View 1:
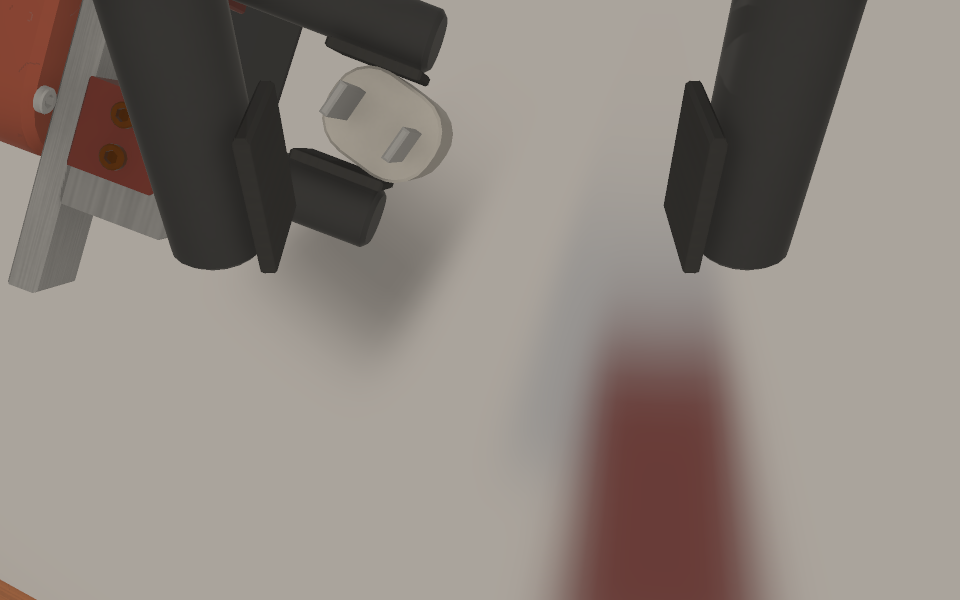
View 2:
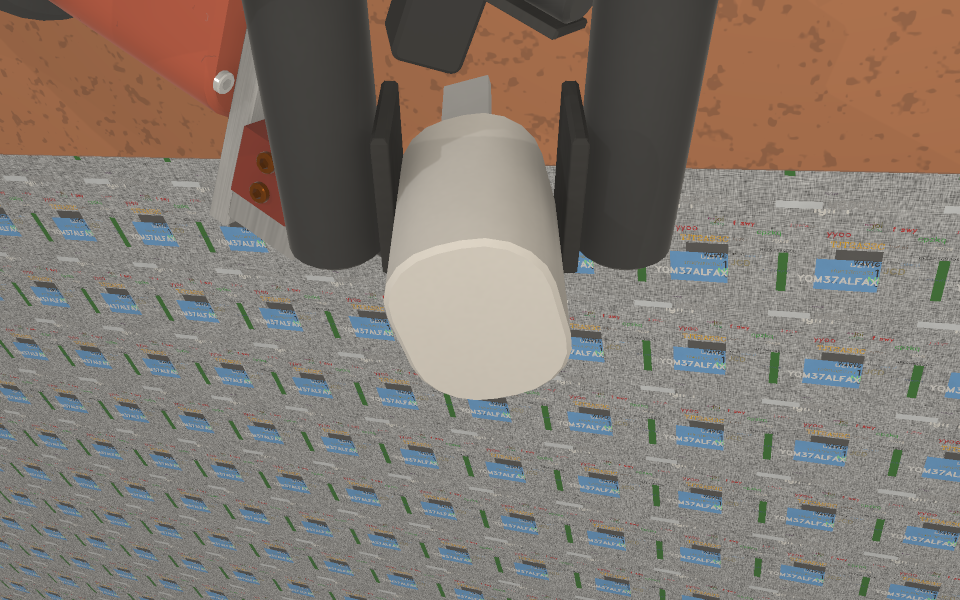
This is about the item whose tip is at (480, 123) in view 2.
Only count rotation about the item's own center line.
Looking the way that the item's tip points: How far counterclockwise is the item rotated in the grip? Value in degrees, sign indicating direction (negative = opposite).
16

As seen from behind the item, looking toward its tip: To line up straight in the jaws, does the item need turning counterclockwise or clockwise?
clockwise

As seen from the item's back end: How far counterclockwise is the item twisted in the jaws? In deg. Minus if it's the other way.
16
